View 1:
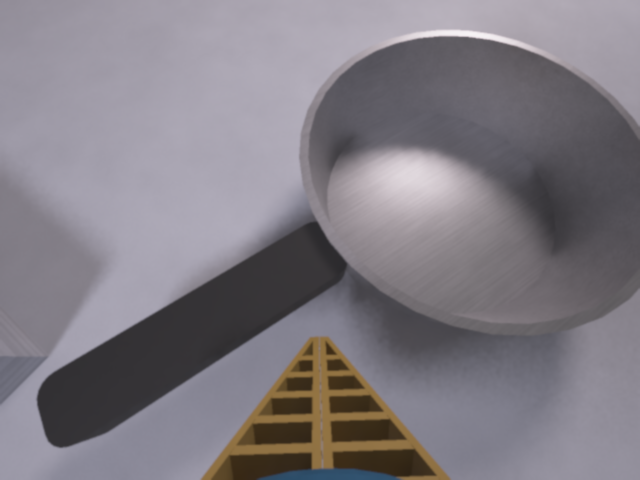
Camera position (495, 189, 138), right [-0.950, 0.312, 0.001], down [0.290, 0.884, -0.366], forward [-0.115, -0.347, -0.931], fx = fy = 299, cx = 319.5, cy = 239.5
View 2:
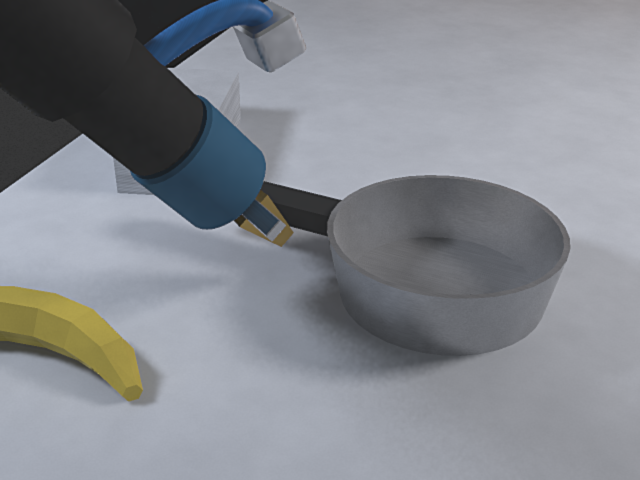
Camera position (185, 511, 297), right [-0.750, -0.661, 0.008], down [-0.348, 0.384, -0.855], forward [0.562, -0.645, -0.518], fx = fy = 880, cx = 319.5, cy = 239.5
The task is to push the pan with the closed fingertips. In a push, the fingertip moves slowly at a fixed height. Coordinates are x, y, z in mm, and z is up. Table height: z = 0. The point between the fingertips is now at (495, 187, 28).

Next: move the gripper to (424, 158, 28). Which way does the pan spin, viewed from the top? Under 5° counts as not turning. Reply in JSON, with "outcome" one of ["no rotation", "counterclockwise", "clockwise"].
{"outcome": "counterclockwise"}

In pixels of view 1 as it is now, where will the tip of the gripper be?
(462, 220)

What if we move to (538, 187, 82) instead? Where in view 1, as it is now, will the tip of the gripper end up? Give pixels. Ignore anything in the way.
(57, 434)

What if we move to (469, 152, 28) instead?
(353, 239)

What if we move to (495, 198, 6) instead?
(327, 378)

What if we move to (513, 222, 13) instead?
(301, 470)

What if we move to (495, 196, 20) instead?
(326, 377)

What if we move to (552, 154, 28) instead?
(139, 310)
